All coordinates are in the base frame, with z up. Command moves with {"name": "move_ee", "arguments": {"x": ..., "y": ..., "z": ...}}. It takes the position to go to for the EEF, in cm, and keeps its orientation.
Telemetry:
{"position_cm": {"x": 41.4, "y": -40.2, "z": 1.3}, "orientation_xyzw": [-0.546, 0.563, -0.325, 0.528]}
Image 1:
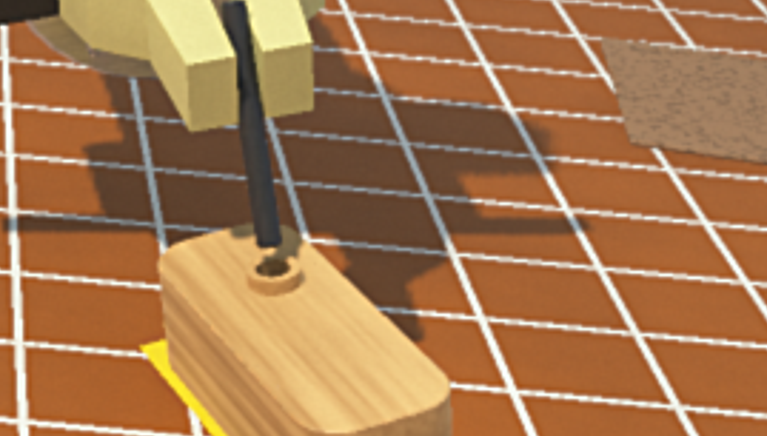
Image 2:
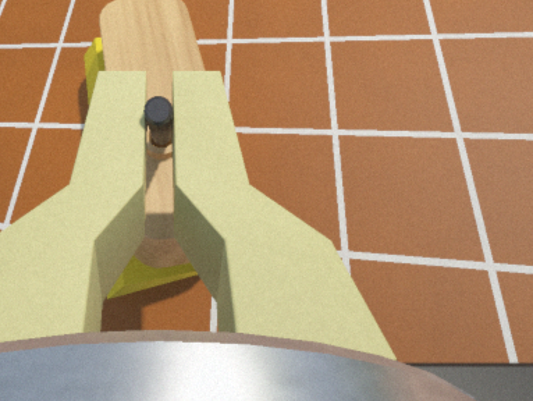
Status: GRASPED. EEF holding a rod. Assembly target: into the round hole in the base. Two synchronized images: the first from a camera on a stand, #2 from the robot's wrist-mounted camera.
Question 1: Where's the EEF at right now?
{"x": 41.4, "y": -40.2, "z": 1.3}
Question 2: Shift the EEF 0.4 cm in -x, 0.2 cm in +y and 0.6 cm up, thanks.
{"name": "move_ee", "arguments": {"x": 41.0, "y": -40.0, "z": 1.9}}
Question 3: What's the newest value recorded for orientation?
[-0.546, 0.563, -0.325, 0.528]
